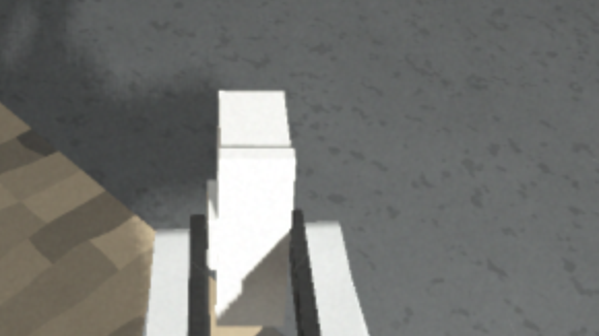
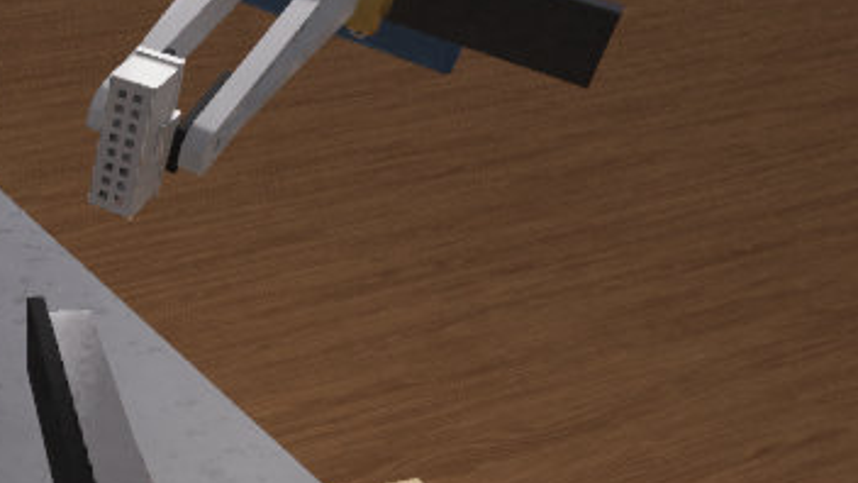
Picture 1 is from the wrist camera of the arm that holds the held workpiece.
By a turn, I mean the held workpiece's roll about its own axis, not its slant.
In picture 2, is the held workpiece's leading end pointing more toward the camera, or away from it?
toward

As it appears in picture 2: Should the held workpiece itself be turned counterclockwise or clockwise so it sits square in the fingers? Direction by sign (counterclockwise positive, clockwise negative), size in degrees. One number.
-4
